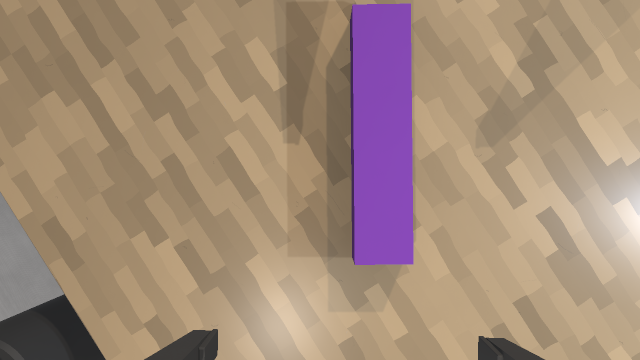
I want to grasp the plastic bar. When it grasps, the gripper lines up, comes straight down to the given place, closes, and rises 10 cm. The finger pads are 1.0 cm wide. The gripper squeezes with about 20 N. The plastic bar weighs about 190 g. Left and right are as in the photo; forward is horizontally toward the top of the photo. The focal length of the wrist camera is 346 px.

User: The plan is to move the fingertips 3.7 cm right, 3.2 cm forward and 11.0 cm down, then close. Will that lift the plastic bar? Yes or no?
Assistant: No

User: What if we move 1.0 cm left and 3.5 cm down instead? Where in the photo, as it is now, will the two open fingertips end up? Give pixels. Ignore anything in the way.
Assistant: [219, 309] and [424, 314]

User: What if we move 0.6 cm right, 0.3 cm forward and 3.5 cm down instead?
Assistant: [251, 303] and [457, 308]

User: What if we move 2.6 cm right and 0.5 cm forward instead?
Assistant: [283, 329] and [543, 336]

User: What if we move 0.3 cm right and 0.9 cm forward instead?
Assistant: [226, 319] and [485, 326]
